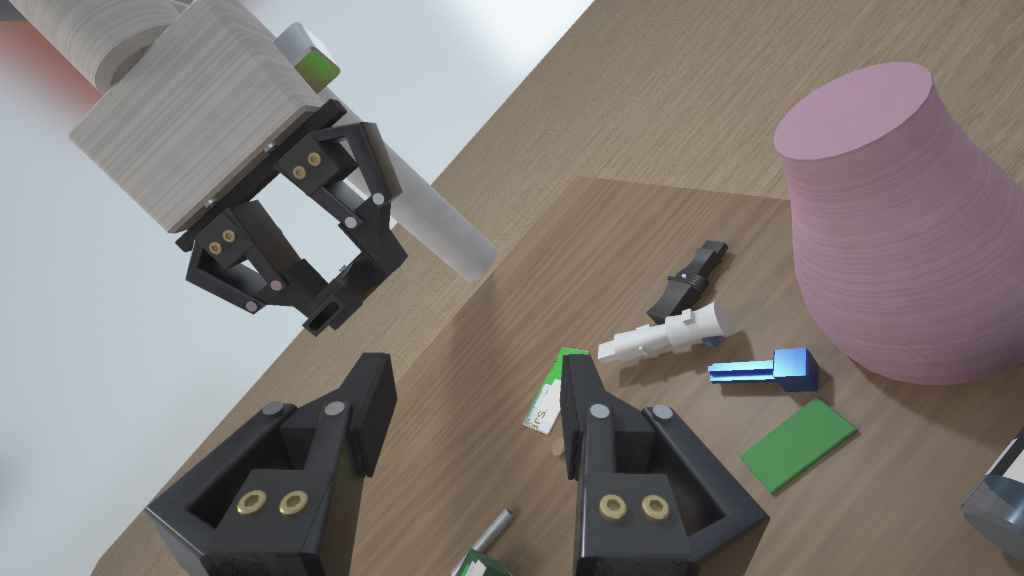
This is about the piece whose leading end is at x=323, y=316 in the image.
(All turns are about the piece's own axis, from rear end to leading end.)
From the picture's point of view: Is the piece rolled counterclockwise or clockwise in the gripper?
counterclockwise
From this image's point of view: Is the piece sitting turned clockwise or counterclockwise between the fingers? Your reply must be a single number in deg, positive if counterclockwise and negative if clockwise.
5
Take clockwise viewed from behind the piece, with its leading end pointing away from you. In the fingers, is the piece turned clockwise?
yes
